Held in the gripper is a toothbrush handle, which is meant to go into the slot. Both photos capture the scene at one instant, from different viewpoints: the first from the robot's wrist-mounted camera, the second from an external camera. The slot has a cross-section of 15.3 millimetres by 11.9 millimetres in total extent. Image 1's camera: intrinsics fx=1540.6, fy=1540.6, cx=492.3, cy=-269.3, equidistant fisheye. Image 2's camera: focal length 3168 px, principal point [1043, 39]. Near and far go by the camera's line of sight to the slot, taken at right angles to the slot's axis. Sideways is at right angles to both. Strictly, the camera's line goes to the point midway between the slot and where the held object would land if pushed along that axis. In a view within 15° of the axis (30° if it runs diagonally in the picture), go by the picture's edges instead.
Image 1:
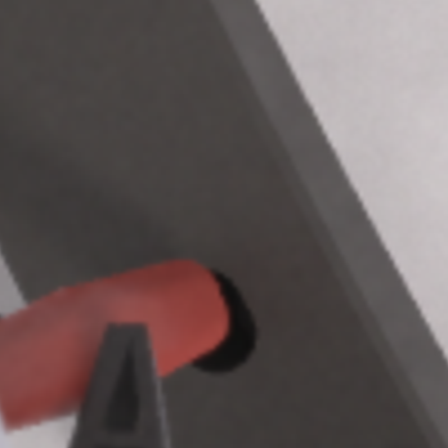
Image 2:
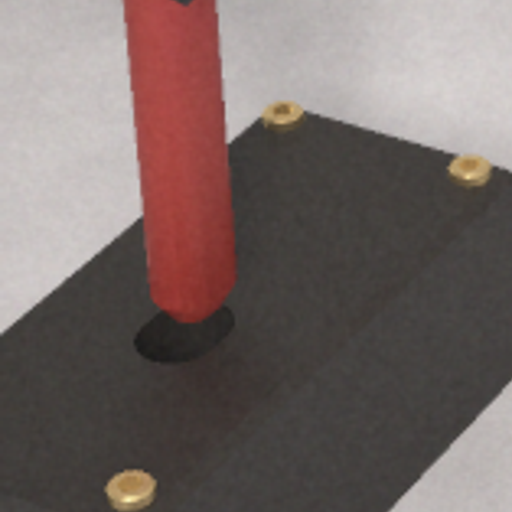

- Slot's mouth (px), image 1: [209, 321]
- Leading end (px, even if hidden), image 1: [194, 303]
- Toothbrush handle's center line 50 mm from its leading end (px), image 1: [89, 345]
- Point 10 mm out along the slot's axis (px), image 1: [189, 330]
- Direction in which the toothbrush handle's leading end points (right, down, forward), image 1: [0.03, 0.27, 0.96]
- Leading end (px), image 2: [195, 306]
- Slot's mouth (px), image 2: [184, 331]
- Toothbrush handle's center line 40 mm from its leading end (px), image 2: [176, 72]
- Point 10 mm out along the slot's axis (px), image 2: [177, 274]
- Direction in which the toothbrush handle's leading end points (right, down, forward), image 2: [-0.08, 0.84, 0.54]
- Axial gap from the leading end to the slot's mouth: 2 mm
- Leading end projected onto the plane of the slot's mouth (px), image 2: [197, 319]
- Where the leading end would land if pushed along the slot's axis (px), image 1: [199, 302]

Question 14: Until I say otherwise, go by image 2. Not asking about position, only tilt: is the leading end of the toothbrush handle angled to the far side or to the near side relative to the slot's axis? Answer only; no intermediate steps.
Far side

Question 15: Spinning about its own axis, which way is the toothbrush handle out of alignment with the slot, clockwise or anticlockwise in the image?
It's out clockwise.

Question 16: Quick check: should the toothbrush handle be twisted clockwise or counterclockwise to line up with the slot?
counterclockwise

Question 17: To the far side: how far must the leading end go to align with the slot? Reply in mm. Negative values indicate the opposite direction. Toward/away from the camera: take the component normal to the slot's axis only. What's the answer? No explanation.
-2

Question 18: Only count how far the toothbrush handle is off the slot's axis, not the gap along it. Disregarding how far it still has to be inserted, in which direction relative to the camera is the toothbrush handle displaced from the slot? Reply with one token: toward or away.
away

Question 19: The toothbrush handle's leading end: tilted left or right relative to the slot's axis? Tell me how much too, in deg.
Left, 2.1 deg

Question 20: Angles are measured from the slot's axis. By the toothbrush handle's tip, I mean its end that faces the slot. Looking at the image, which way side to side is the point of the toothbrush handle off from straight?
Left

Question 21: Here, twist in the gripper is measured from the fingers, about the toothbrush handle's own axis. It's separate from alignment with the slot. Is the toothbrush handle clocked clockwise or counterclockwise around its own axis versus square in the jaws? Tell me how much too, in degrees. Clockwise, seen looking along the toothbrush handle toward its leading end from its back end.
Counterclockwise, 21.4 deg

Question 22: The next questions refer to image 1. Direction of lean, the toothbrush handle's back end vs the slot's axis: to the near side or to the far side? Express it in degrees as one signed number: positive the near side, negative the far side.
+2.7

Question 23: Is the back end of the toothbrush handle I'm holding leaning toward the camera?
Yes.
